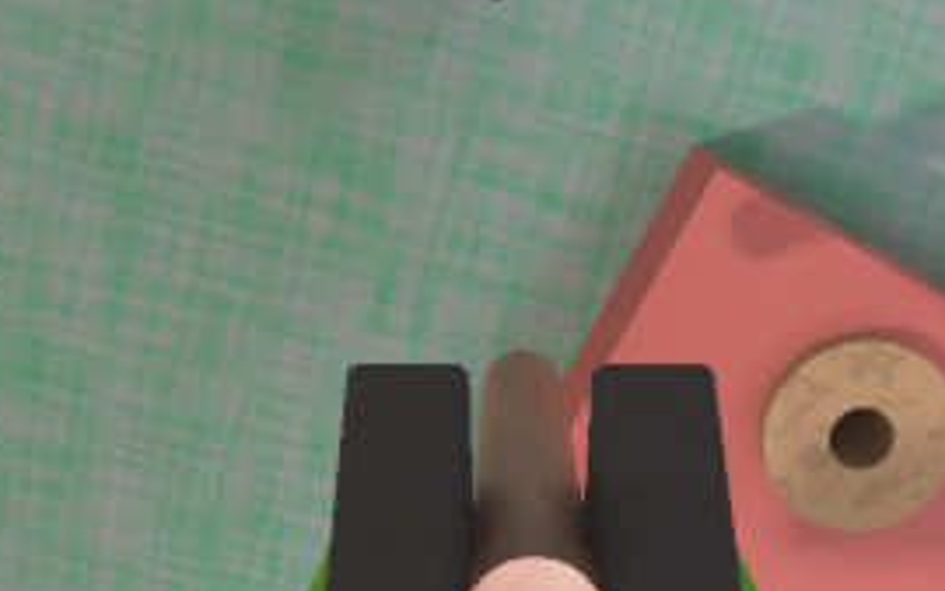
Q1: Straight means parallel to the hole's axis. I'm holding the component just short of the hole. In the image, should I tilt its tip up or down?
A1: Up
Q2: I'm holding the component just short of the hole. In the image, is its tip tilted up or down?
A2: Down
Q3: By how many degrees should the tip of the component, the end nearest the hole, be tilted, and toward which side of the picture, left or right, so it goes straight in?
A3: 2° to the right
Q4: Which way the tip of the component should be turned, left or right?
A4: It should be turned to the right.
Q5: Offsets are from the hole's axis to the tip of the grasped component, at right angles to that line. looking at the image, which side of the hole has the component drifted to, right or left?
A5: left
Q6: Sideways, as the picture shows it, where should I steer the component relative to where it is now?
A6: Further right
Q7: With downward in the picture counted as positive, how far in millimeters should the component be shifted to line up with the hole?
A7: +13.9 mm
